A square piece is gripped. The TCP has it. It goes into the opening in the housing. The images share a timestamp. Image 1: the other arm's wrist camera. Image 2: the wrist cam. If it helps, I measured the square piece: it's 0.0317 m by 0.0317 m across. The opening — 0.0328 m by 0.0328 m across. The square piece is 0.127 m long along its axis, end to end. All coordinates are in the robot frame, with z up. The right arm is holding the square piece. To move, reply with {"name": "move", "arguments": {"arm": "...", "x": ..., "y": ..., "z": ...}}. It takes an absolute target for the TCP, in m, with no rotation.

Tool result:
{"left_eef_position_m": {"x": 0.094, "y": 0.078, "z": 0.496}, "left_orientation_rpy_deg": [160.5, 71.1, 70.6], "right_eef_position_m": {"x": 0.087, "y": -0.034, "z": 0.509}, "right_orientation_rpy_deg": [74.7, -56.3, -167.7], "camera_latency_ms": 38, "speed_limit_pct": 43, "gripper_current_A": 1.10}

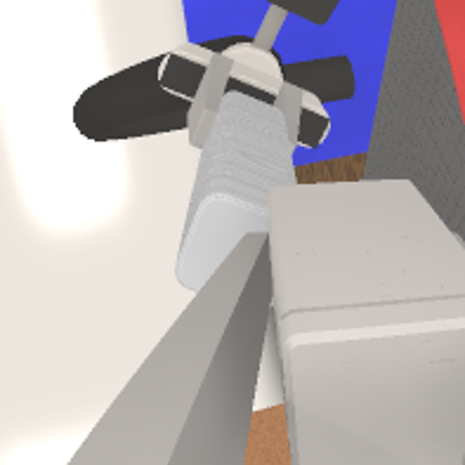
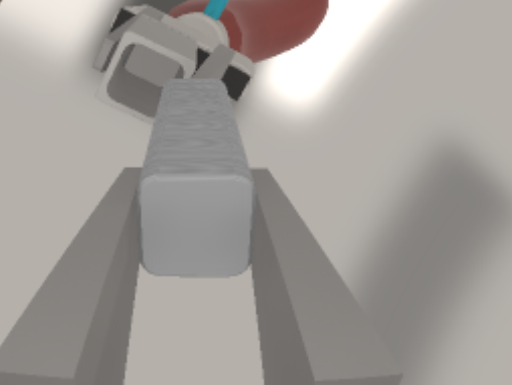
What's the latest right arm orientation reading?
[74.7, -56.3, -167.7]
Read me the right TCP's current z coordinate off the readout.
0.509 m
